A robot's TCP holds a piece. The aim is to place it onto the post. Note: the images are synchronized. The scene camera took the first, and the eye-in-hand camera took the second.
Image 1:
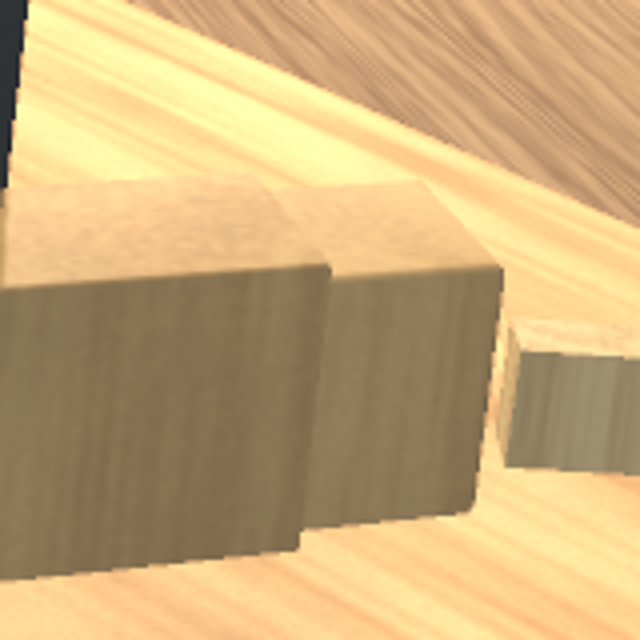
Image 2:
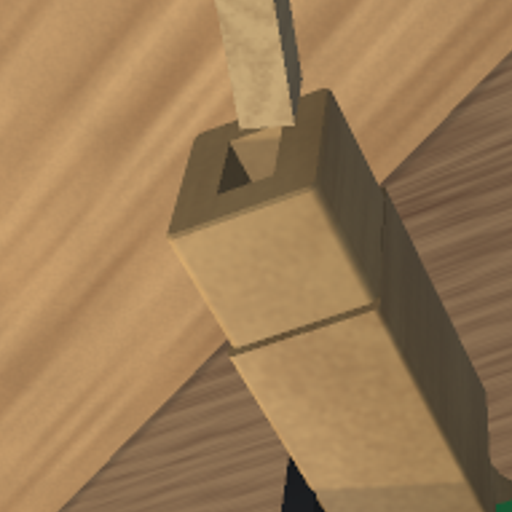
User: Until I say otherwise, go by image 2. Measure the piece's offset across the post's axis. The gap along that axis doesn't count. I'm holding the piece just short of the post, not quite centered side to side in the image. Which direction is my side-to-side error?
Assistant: Leftward.

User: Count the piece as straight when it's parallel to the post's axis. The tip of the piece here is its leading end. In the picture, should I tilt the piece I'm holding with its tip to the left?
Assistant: No

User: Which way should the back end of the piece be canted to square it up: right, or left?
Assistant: It should be canted left.

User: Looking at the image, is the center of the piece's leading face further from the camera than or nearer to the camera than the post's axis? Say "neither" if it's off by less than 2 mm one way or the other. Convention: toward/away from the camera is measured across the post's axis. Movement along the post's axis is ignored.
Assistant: neither

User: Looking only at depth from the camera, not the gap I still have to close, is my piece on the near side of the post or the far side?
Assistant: It's on the near side.
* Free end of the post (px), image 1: (507, 392)
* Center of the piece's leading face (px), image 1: (447, 343)
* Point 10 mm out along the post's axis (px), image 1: (343, 382)
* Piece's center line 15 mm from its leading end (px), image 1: (216, 363)
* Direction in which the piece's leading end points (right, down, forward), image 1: [0.94, 0.00, 0.35]
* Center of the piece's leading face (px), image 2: (250, 157)
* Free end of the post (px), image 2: (272, 103)
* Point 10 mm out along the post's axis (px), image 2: (290, 210)
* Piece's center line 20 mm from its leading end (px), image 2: (352, 343)
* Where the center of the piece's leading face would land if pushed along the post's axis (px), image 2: (243, 117)
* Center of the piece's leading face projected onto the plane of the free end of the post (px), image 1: (506, 347)

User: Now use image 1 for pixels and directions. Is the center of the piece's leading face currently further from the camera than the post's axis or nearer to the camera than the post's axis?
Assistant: Further

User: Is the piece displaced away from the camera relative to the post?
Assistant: Yes
